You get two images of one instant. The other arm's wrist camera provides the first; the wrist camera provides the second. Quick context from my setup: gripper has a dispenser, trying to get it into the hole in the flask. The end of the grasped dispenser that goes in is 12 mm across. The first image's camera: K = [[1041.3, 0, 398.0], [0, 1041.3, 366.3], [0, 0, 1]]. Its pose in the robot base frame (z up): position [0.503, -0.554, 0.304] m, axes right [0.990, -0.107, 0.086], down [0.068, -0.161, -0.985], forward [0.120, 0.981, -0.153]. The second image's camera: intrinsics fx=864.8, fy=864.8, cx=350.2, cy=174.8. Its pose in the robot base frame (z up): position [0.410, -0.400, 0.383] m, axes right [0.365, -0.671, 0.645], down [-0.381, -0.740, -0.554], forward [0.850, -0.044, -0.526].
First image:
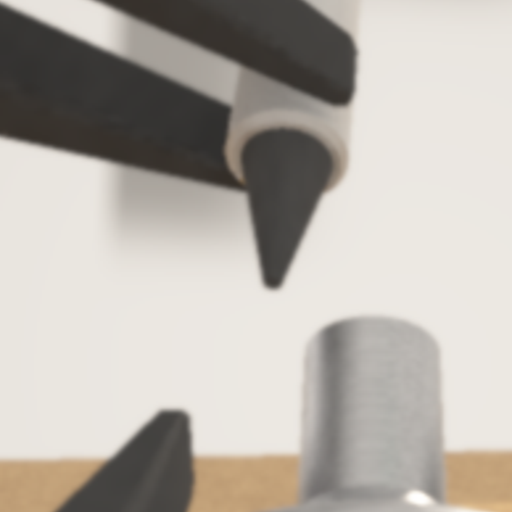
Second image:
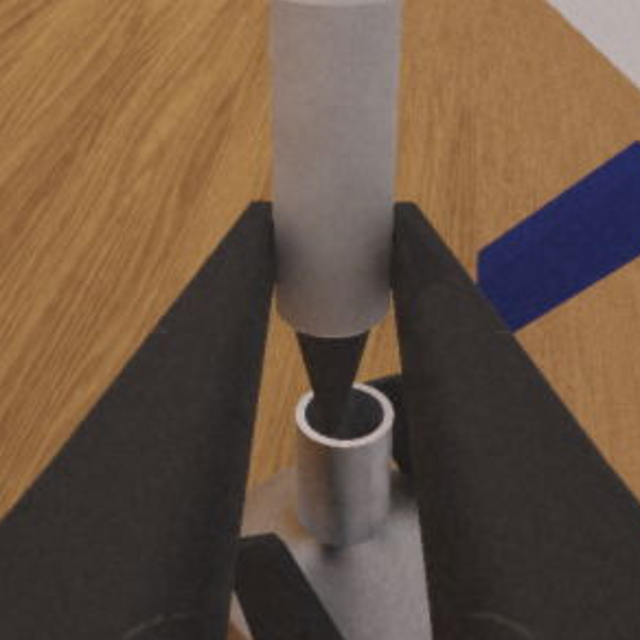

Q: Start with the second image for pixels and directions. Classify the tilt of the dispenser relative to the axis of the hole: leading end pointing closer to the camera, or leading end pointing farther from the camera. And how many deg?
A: closer, 2 deg
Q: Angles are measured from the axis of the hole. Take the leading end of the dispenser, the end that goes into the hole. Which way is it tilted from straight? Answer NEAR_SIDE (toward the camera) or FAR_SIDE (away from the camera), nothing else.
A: NEAR_SIDE
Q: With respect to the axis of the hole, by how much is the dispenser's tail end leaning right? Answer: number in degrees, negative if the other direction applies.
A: 0
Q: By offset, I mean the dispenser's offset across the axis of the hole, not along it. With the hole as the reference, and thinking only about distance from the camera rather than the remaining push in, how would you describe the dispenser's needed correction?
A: Further from the camera
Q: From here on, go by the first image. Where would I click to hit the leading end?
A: (272, 284)
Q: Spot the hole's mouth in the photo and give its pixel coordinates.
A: (372, 356)
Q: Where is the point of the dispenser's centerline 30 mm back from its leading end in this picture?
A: (293, 109)
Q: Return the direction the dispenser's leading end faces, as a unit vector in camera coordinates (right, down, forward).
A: [-0.02, 0.82, -0.57]
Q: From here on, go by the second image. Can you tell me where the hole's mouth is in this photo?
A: (344, 412)
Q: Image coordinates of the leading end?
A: (331, 428)
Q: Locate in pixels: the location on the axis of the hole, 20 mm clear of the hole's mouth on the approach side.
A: (345, 308)
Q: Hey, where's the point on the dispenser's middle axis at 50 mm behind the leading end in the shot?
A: (334, 100)
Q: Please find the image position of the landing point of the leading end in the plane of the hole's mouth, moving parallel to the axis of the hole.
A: (331, 466)
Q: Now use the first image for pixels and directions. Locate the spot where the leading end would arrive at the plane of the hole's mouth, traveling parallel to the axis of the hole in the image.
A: (268, 335)
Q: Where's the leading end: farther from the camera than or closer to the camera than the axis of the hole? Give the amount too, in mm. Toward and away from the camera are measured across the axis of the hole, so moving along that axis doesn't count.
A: closer, 3.4 mm
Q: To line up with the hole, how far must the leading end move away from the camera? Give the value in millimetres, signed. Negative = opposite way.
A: 3.4
